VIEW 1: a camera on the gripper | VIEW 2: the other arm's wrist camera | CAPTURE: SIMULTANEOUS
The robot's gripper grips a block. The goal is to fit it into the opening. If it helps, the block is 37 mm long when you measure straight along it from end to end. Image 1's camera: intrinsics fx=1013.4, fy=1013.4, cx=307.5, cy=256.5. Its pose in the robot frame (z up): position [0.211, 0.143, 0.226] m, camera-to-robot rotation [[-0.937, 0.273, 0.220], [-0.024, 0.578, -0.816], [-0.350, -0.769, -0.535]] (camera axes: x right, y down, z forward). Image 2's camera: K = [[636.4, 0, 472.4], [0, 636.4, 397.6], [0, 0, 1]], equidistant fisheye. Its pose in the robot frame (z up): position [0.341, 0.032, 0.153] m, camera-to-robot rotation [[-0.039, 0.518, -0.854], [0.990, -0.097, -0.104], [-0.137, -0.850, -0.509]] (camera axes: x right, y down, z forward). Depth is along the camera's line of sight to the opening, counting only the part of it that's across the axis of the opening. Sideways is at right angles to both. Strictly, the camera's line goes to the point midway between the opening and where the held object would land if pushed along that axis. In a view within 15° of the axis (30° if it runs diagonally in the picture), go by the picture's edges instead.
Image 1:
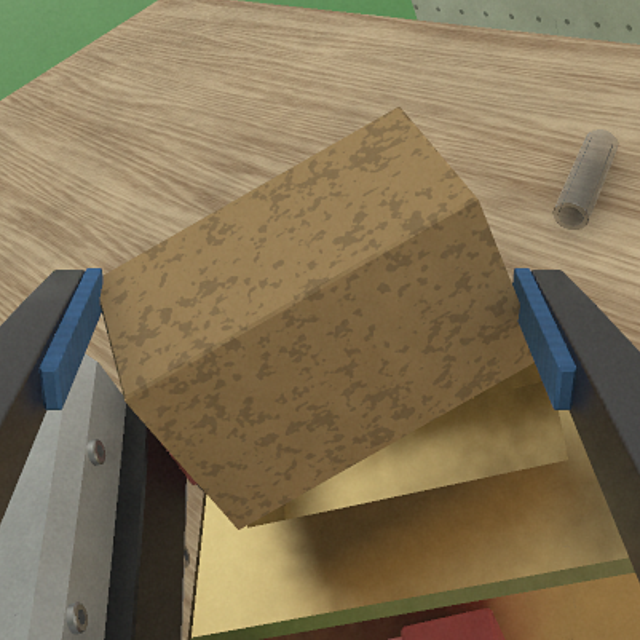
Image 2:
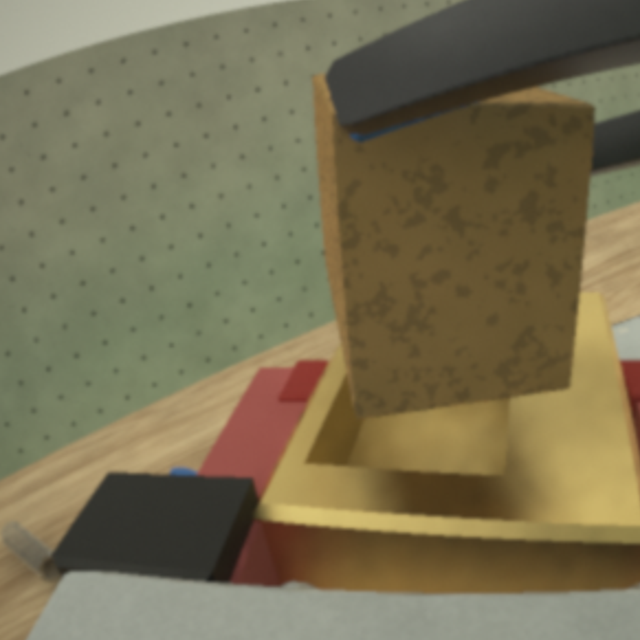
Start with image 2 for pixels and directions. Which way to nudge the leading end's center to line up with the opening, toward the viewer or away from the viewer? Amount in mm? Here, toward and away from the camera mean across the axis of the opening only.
Away, 2.4 mm

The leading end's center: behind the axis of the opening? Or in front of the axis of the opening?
In front

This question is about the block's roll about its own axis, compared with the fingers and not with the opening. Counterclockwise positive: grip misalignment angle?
+19.7°

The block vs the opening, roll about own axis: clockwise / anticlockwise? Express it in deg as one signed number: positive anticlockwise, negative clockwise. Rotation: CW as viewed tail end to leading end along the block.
20.4

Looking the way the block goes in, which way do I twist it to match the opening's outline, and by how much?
Clockwise, 20.4°

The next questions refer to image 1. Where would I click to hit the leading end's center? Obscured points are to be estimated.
[359, 387]

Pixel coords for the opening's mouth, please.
[396, 425]

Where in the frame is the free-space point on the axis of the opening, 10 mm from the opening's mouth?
[377, 392]

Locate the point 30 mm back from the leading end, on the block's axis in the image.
[289, 272]

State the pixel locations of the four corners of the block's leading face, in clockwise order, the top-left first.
[202, 412], [465, 262], [538, 359], [241, 528]

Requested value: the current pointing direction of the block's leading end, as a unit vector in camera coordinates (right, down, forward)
[0.39, 0.66, 0.64]

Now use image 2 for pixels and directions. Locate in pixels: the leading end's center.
[422, 312]

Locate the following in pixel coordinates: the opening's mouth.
[429, 367]

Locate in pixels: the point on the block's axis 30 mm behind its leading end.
[419, 128]

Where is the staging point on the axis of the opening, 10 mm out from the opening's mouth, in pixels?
[427, 315]

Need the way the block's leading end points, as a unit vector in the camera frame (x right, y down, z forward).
[-0.01, 0.83, 0.55]

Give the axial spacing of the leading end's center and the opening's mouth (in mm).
11.8 mm

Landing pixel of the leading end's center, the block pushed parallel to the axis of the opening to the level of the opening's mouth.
[425, 374]

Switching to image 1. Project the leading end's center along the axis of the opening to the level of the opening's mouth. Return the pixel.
[383, 427]
